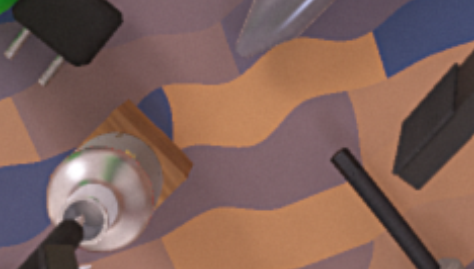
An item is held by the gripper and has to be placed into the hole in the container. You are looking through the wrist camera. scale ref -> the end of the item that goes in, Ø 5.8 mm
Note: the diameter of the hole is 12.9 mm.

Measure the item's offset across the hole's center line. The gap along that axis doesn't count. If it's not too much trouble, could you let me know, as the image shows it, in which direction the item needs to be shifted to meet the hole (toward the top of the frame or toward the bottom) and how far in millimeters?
Toward the bottom of the frame, 2.8 mm

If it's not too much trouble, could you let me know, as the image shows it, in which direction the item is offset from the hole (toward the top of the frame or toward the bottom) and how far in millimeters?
Toward the top of the frame, 2.8 mm

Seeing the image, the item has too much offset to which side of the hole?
The right
